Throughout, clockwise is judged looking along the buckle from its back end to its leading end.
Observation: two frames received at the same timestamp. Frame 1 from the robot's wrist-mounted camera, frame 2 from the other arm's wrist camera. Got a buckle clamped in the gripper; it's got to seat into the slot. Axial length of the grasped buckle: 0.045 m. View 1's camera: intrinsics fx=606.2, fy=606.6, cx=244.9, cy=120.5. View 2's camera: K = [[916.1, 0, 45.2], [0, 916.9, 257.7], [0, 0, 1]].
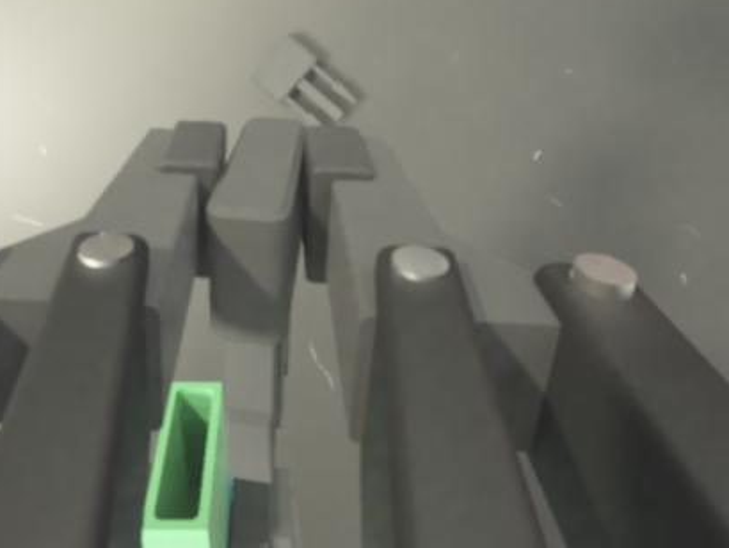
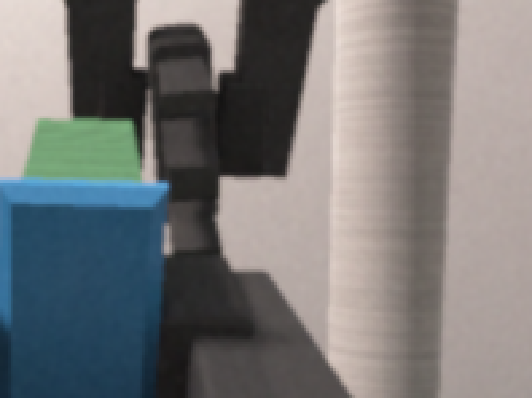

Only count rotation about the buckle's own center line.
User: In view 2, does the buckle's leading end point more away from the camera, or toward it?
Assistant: Toward
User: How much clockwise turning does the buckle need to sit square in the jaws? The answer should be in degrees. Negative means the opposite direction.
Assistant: -7
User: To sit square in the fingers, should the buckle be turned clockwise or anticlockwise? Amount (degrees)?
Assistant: 7° anticlockwise
